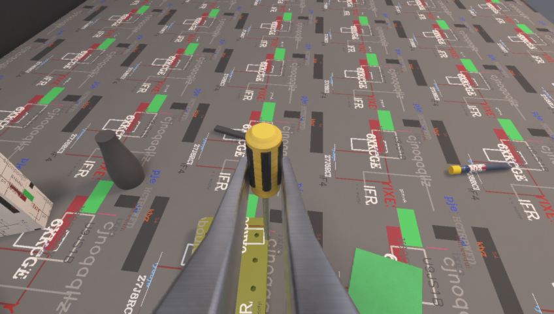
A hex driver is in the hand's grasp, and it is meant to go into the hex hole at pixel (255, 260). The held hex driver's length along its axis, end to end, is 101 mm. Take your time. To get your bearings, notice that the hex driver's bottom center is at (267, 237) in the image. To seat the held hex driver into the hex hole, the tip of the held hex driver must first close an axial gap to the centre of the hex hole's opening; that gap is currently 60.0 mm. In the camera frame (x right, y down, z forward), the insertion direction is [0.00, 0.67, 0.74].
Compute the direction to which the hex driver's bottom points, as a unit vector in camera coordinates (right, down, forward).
[-0.01, 0.65, 0.76]
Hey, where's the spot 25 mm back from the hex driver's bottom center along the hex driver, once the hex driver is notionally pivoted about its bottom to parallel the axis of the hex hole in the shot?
(266, 218)
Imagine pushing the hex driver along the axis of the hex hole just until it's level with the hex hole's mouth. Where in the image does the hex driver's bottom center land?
(268, 270)
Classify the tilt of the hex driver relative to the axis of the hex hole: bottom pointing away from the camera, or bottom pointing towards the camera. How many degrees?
1.4° away
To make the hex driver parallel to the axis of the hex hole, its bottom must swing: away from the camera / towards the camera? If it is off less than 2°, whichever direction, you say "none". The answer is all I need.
none
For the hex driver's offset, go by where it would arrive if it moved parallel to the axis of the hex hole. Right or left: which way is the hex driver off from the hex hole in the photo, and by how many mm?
Right, 10.7 mm
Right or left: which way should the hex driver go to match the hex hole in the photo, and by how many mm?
Left, 10.7 mm
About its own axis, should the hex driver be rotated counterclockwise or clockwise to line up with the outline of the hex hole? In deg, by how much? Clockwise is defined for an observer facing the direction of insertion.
Can't tell exactly from this view: somewhere between 19.0° clockwise and 32.0° counterclockwise. A closer look or another angle would help.
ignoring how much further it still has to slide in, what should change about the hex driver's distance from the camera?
make it farther
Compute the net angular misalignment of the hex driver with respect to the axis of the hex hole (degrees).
1.4
